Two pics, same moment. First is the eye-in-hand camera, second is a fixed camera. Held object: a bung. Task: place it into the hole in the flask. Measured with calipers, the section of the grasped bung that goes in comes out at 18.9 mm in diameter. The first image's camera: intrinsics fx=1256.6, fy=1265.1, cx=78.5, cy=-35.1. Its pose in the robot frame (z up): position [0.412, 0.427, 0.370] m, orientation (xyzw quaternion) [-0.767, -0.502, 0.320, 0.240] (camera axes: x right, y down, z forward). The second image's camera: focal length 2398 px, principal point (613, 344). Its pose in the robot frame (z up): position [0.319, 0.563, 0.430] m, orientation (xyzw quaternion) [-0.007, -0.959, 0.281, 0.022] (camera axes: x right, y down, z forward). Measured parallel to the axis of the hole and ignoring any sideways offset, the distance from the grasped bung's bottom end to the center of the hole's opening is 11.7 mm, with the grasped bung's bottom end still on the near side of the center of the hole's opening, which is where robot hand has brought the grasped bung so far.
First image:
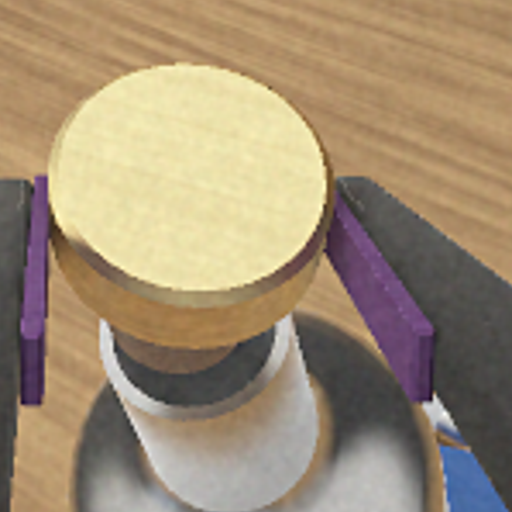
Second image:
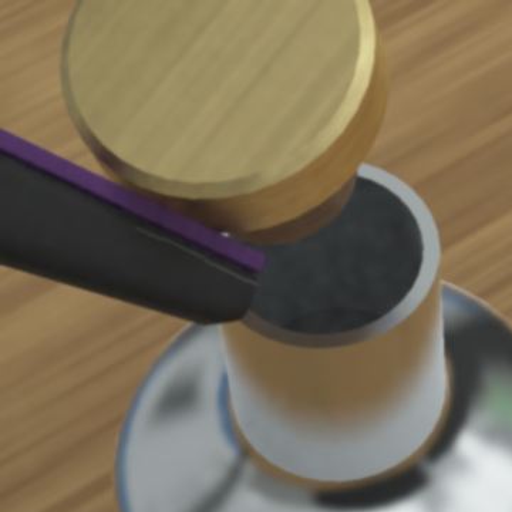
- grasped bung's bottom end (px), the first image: (175, 305)
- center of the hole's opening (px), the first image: (193, 327)
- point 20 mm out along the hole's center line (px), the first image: (157, 231)
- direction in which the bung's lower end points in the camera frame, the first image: [0.00, 0.68, 0.73]
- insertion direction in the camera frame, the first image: [0.25, 0.69, 0.68]
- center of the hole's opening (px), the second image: (324, 251)
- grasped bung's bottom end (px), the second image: (276, 168)
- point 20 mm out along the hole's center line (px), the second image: (310, 122)
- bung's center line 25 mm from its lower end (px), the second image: (215, 47)
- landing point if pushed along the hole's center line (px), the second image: (286, 241)
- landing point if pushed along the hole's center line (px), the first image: (195, 358)
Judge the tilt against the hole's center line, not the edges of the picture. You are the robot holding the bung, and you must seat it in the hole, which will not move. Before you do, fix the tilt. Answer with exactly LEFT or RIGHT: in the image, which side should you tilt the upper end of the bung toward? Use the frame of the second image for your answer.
RIGHT
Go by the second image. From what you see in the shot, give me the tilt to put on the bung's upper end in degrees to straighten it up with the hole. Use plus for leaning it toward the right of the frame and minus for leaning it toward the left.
8°
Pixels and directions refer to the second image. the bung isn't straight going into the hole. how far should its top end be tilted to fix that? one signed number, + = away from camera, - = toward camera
+12°
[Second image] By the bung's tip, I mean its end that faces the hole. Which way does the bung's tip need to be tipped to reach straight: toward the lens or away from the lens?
Toward the lens, by 12°.
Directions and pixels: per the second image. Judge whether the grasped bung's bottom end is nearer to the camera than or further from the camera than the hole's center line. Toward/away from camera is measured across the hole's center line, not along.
further
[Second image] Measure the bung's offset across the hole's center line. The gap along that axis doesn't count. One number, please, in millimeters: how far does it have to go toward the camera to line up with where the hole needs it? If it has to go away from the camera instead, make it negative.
+2 mm
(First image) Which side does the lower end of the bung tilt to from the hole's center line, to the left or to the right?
left
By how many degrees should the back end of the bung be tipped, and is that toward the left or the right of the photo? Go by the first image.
13°, toward the left.
